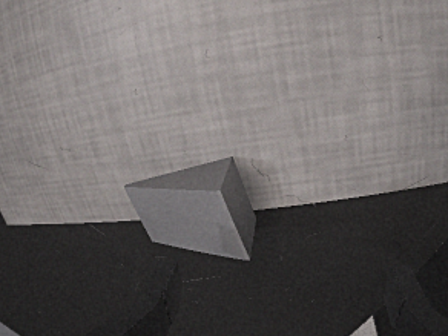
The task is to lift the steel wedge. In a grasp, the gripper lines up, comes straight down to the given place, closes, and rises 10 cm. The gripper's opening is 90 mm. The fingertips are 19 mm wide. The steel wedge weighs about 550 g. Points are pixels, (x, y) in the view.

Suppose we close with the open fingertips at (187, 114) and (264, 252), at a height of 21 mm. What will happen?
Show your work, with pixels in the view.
Way in: clear.
The fingers overlap it by 19 mm from their tips.
Width at the pads: 43 mm
Once gripped, the pads press on it head-on.
Weight: about 550 g
Center of mass: (199, 210), 24 mm horizontally from the middle of where it's gripped
The pads can hold that.
Answer: It's held firmly, and lifts cleanly.
